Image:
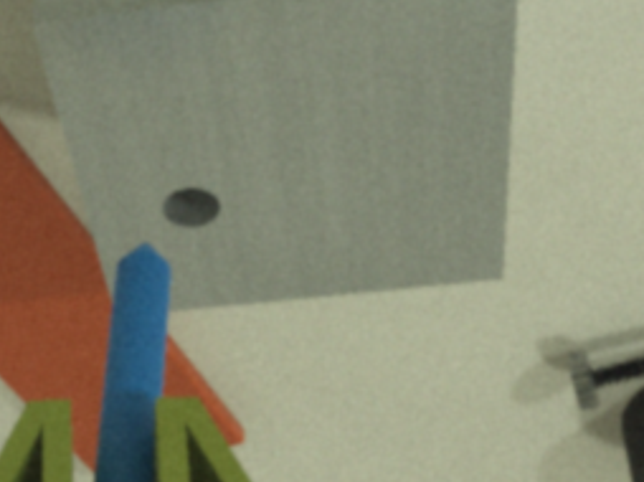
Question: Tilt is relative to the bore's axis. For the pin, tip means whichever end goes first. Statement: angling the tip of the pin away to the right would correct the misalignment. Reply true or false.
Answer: false
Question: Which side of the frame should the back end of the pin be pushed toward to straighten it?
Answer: Right
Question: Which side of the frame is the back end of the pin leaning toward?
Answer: Left
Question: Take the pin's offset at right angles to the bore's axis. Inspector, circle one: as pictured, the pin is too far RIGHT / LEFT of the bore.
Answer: Left
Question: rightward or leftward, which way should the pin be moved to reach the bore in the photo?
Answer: rightward
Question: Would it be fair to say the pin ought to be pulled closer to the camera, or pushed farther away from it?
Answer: pushed
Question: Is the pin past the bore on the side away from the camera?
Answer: No
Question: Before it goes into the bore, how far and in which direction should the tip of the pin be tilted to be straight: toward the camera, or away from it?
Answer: 4° toward the camera
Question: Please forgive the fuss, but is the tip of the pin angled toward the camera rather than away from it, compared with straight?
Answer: No
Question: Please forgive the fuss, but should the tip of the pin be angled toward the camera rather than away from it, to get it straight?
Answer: Yes
